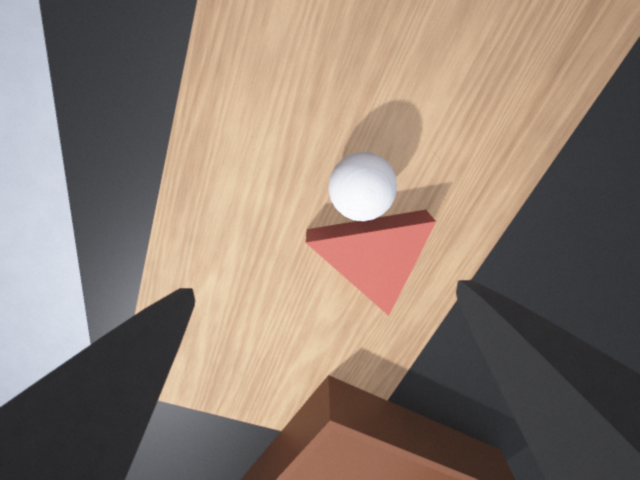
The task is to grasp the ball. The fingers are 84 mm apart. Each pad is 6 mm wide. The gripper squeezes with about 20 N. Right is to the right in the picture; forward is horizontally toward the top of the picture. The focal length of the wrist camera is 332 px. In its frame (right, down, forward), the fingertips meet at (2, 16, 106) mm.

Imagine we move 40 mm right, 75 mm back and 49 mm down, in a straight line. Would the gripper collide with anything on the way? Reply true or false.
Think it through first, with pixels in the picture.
Path of the gripper's tip: (325, 290) to (394, 354)
Height above the table: 114 mm to 66 mm
Nothing is in the way.
Answer: false
